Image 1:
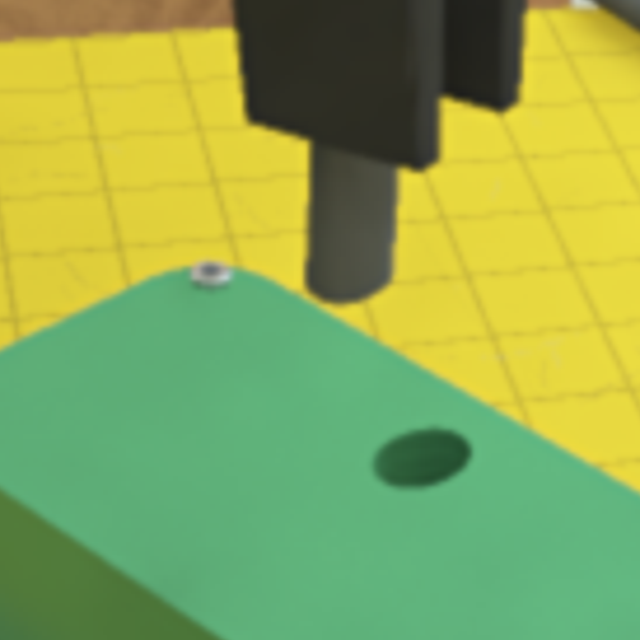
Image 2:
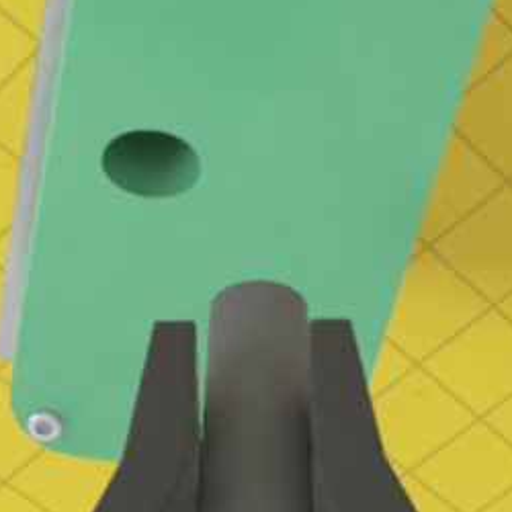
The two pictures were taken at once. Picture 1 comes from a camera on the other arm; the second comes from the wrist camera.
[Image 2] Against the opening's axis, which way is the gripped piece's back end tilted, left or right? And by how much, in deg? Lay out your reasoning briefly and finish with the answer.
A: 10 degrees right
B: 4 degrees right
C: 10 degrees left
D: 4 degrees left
Tip at (259, 306)
30 mm back along its center line: (255, 480)
If it were straight, that would be at (275, 482)
The difference has a component of 19.4 px left
At about 10.36 px/mm, that's 19.4 / 10.36 = 1.9 mm
Its back end leans asin(1.9 / 30) = 4° that way, so its tip points right
Final answer: D

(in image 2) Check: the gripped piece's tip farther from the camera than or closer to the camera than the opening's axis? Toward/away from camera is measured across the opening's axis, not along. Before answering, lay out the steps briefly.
Image 2: tip at (259, 306), opening at (151, 164)
Image 1: tip at (348, 283), opening at (422, 458)
Let g be the gap along the axis, d the offset away from image 2's camera, and s the offset to the right in image 2
s ≈ 12.0 mm
In image 2 it looks 15.7 mm out along the axis: 0.49 g + 0.87 d - 0.05 s = 15.7
In image 1 it looks 17.8 mm out along the axis: 0.79 g + 0.31 d - 0.53 s = 17.8
Solving: g = 29.8 mm, d = 1.9 mm
Final answer: Farther

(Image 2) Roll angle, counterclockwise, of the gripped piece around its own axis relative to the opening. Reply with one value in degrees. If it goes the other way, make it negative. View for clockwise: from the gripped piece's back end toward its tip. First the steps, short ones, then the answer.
Across its tip, its midline runs from (217, 306) to (301, 306)
Matched to the opening, that would run from (218, 299) to (299, 314)
So it's rolled about 13° counterclockwise
Final answer: 13

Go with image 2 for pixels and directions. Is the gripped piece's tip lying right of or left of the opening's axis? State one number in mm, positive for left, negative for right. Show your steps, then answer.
Tip at (259, 306), opening at (151, 164)
Gap along the axis ≈ 29.6 mm
Pushed straight in, it lands at (247, 174)
Its miss has a component of 95.2 px right
Scale that way ≈ 7.95 px/mm
Offset = 95.2 / 7.95 = 12.0 mm
Final answer: -12.0

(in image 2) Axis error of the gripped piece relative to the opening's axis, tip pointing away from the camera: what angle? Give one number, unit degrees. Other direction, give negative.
1
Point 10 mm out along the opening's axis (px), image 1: (423, 386)
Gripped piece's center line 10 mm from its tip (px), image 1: (353, 198)
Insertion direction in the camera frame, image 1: [-0.11, 0.81, 0.58]
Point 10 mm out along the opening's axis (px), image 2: (151, 205)
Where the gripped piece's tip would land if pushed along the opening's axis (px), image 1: (348, 508)
